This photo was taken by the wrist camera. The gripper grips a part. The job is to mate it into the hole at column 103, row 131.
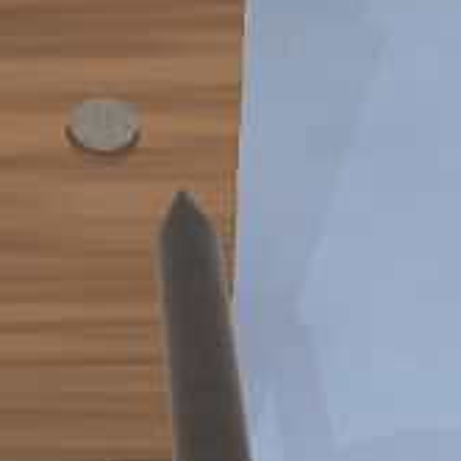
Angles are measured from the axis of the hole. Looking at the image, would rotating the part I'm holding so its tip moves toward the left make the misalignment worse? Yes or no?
Yes
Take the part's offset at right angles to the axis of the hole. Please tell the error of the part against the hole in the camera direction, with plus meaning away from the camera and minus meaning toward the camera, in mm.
-2.5 mm
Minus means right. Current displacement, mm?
-7.1 mm
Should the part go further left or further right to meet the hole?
left
